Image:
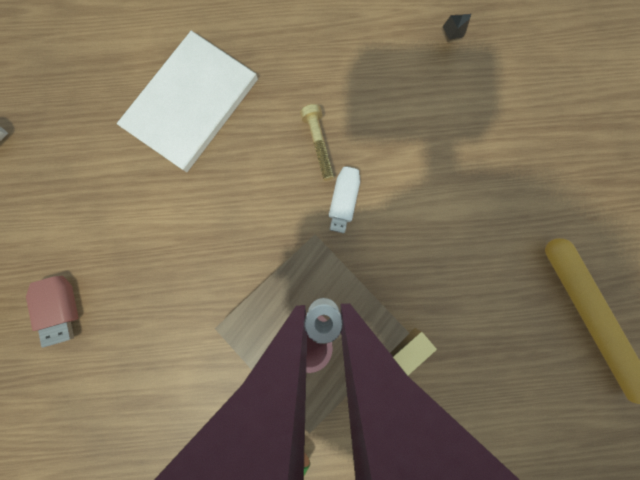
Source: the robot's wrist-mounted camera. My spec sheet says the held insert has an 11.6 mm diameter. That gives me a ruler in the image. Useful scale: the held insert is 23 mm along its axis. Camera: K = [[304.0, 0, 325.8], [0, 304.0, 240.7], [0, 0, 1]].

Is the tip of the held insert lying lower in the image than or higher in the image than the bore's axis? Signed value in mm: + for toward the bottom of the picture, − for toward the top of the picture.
-13
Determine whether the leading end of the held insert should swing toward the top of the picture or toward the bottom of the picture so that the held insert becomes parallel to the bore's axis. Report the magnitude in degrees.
0 deg
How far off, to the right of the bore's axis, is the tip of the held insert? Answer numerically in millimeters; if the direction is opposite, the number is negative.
5
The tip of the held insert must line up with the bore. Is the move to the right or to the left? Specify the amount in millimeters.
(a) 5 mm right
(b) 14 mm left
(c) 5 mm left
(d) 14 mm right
c
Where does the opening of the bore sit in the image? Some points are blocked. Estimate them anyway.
[309, 348]
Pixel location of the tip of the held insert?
[323, 313]
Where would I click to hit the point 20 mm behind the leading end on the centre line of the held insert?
[323, 322]
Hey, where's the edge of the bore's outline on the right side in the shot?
[327, 348]
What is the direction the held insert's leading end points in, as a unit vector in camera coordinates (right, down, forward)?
[-0.01, 0.10, 0.99]
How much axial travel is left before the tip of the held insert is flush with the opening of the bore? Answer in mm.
Can't tell exactly when looking along the axis: probably 0 to 8 mm. A look from the side would settle it.
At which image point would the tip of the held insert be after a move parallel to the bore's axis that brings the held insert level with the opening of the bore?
[323, 313]
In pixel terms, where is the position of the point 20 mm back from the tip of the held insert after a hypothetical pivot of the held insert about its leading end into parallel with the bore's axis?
[323, 323]
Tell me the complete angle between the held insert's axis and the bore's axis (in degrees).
0 deg
